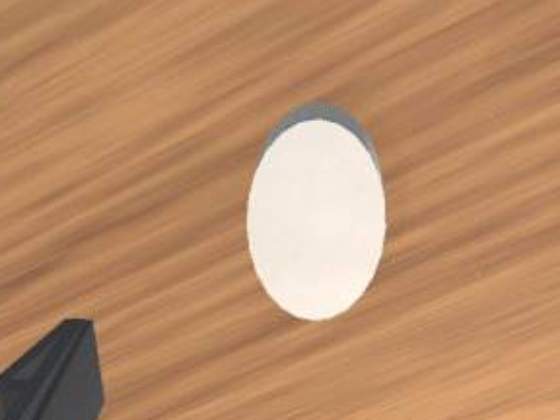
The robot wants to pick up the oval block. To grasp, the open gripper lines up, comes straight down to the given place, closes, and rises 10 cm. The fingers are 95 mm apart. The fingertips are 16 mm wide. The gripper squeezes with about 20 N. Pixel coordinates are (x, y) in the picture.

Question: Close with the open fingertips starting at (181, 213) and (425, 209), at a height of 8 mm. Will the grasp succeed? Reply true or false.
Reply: true
